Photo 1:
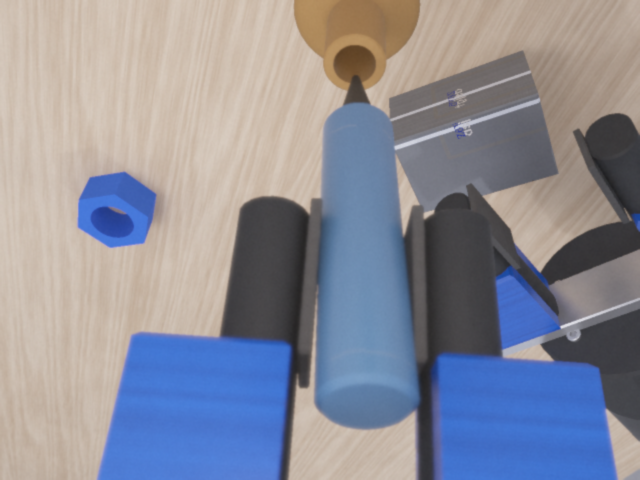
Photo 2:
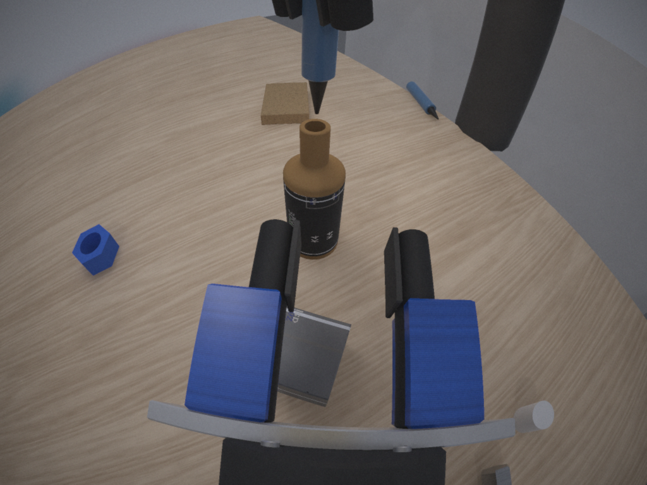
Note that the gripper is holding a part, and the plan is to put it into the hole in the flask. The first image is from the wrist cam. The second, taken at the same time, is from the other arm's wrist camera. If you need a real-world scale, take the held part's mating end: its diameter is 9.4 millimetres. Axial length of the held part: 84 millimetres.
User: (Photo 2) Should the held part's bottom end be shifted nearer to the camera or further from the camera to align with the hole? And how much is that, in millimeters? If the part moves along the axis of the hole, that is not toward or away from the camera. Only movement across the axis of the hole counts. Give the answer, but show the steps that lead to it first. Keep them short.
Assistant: Photo 2: tip at x=316, y=113, hole at x=315, y=126
Photo 1: tip at x=355, y=78, hole at x=354, y=64
Let g be the gap along the axis, d the offset away from photo 2's camera, and s the offset to the right in photo 2
s ≈ 0.7 mm
In photo 2 it looks 6.2 mm out along the axis: 0.85 g + 0.53 d = 6.2
In photo 1 it looks 3.1 mm out along the axis: 0.49 g - 0.65 d - 0.59 s = 3.1
Solving: g = 7.3 mm, d = 0.1 mm
Answer: 0.1 mm nearer

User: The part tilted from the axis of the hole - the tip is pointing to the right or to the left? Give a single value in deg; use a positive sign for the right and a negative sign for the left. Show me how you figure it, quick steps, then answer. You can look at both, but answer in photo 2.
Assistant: Tip at x=316, y=113
30 mm back along its center line: x=319, y=55
If it were straight, that would be at x=318, y=54
The difference has a component of 0.9 px to the right
At about 2.4 px/mm, that's 0.9 / 2.4 = 0.4 mm
Its back end leans asin(0.4 / 30) = 1° that way, so its tip points to the left
Answer: -1

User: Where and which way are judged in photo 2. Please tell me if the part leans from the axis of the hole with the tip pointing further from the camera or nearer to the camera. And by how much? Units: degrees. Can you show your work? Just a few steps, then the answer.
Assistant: If it were straight, the part would be seen about 60° from end-on
It's seen about 58° from end-on
Its back end leans 60 - 58 = 2° nearer to the camera, so its tip points further from the camera
Answer: 2° further
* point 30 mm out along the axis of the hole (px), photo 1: x=352, y=138
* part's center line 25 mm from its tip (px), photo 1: x=358, y=144
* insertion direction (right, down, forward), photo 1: [0.06, -0.70, 0.71]
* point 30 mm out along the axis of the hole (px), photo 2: x=316, y=69
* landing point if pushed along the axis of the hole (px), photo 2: x=316, y=126
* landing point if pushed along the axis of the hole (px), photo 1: x=356, y=62

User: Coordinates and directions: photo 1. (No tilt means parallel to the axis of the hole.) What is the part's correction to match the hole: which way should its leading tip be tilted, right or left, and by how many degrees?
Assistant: Right, 2 degrees

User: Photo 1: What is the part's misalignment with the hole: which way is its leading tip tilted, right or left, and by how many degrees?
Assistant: Left, 2 degrees
